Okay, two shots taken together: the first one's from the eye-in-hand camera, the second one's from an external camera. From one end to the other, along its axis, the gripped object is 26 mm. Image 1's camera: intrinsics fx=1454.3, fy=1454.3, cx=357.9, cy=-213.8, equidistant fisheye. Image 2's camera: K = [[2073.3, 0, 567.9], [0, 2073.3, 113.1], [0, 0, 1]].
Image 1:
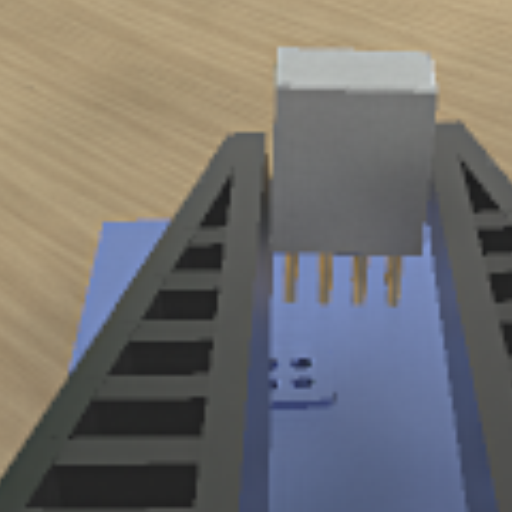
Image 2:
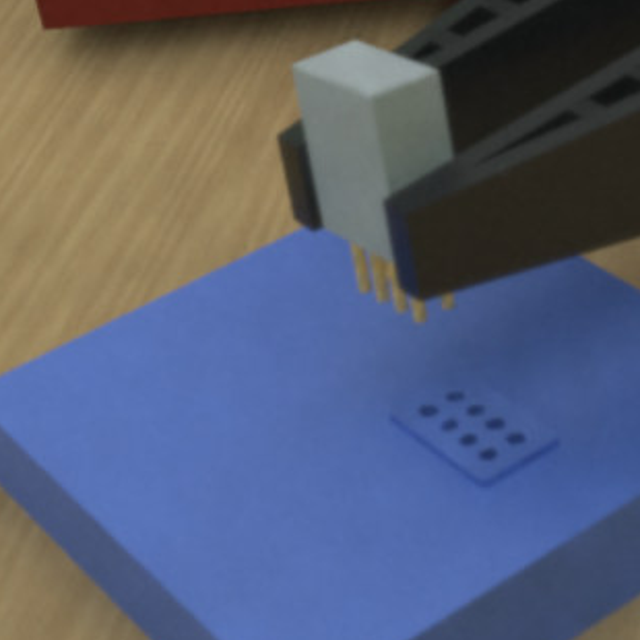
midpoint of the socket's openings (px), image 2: [472, 423]
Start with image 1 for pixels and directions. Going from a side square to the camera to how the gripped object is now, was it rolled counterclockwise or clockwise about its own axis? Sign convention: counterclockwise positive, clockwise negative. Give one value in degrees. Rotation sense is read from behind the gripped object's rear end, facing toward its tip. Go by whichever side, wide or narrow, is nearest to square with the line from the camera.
+3.7
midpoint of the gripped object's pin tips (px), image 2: [406, 298]
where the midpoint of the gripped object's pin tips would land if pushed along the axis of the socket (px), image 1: [346, 373]
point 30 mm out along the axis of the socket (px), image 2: [431, 177]
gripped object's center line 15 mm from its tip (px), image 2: [382, 169]
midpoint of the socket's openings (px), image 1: [252, 374]
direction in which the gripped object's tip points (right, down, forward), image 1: [-0.06, 0.96, 0.29]
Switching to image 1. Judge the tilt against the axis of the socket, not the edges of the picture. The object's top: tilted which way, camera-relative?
Toward the camera.
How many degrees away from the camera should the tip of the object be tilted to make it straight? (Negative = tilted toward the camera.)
-3.2°
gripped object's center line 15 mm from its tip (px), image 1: [349, 169]
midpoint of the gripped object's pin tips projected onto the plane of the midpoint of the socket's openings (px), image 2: [421, 381]
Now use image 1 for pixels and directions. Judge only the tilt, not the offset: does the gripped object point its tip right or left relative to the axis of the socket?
left
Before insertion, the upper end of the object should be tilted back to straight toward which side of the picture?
Left
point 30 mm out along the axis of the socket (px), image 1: [228, 131]
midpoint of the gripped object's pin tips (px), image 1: [340, 291]
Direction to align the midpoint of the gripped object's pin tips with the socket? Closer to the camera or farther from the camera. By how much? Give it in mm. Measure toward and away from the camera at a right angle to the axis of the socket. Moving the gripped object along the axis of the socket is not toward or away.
1.1 mm farther
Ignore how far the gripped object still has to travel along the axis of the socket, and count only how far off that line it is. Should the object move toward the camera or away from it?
away
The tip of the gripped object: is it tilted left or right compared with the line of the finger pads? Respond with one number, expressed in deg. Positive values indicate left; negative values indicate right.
+6.0
